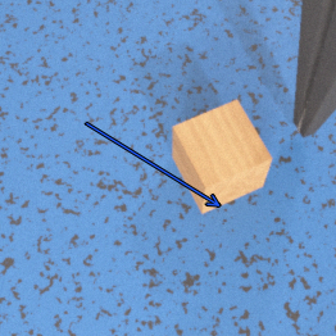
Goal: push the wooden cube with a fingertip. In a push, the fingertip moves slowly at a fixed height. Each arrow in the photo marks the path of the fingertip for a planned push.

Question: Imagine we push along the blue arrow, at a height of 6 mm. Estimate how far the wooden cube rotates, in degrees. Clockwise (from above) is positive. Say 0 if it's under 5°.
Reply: -21
